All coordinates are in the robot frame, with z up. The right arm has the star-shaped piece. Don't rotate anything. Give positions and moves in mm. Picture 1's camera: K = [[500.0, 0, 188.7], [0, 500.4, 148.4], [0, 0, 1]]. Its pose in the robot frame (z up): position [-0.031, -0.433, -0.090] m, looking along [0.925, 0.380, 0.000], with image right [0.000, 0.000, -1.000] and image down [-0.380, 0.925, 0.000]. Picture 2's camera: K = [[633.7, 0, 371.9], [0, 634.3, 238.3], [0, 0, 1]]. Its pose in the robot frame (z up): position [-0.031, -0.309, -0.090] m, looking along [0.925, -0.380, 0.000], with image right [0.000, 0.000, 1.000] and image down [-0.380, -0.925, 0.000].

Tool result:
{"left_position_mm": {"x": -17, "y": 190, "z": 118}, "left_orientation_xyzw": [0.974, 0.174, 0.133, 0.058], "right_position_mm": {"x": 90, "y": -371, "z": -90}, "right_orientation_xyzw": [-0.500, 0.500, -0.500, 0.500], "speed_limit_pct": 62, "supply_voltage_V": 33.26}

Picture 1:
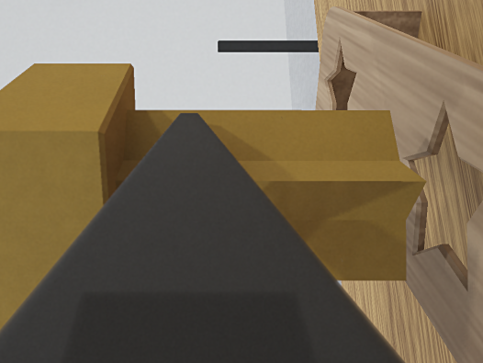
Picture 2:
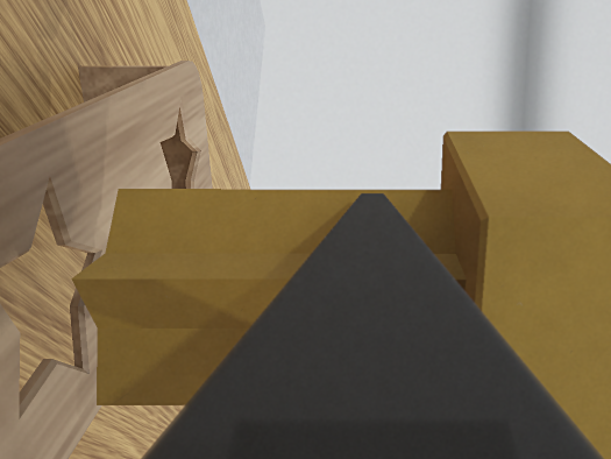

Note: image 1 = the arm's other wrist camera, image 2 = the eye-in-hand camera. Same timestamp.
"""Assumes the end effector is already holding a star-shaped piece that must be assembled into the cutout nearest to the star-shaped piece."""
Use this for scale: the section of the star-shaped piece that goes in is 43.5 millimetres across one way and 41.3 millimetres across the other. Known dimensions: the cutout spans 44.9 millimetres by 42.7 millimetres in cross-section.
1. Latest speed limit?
62%
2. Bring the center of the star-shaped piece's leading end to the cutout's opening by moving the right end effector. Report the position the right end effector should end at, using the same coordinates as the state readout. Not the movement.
{"x": 90, "y": -371, "z": -104}
